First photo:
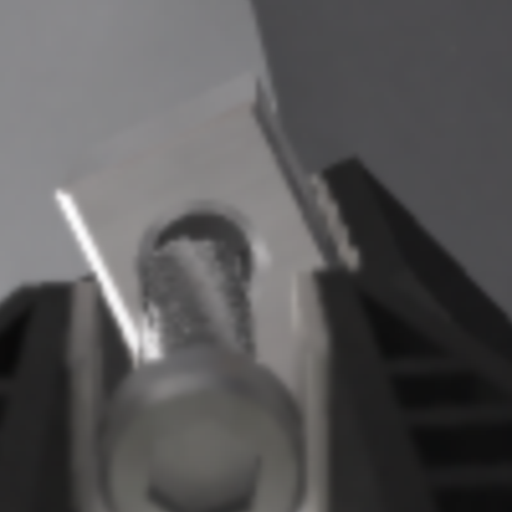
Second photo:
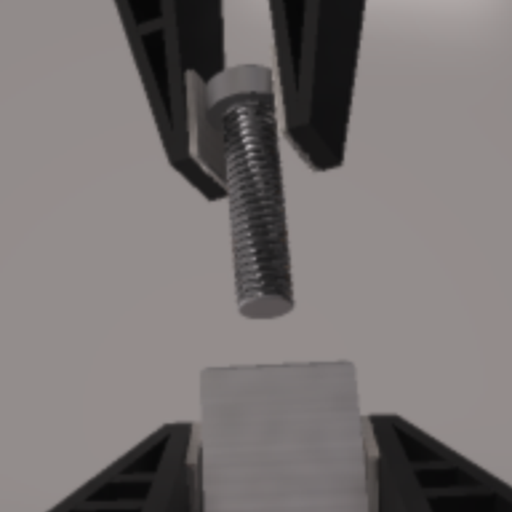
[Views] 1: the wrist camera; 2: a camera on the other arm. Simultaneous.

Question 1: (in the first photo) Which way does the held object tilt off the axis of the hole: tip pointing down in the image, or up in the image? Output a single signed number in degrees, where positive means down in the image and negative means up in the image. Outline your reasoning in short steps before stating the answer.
Tip at x=194, y=286
30 mm back along its center line: x=200, y=403
If it were straight, that would be at x=186, y=357
The difference has a component of 46.9 px down in the image
At about 12.44 px/mm, that's 46.9 / 12.44 = 3.8 mm
Its tail end leans asin(3.8 / 30) = 7° that way, so its tip points up in the image
Answer: -7
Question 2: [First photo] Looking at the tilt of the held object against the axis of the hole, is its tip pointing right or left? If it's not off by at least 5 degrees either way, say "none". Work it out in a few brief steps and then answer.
Tip at x=194, y=286
30 mm back along its center line: x=200, y=403
If it were straight, that would be at x=186, y=357
The difference has a component of 13.9 px right
At about 12.77 px/mm, that's 13.9 / 12.77 = 1.1 mm
Its tail end leans asin(1.1 / 30) = 2° that way, so its tip points left
Answer: none
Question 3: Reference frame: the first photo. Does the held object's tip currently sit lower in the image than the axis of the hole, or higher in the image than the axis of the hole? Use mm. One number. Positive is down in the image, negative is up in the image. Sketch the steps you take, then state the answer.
Tip at x=194, y=286, hole at x=202, y=264
Gap along the axis ≈ 20.2 mm
Pushed straight in, it lands at x=198, y=249
Its miss has a component of 15.2 px up in the image
Scale that way ≈ 9.77 px/mm
Offset = 15.2 / 9.77 = 1.6 mm
Answer: -1.6
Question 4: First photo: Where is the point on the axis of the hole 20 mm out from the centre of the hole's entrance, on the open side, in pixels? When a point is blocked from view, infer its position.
x=198, y=302
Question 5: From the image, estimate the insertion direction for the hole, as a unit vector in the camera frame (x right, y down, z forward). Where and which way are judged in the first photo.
[0.06, -0.18, 0.98]
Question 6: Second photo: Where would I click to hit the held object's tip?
x=265, y=309
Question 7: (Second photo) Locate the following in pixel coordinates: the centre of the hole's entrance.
x=270, y=415
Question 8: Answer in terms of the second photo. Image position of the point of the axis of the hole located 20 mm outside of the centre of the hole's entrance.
x=263, y=305
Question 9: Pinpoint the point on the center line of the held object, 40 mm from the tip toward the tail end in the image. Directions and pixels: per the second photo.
x=248, y=107
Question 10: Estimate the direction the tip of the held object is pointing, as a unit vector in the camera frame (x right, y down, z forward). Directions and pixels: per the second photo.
[0.06, 0.95, -0.30]
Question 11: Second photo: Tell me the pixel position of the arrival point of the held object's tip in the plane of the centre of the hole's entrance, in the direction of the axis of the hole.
x=272, y=419
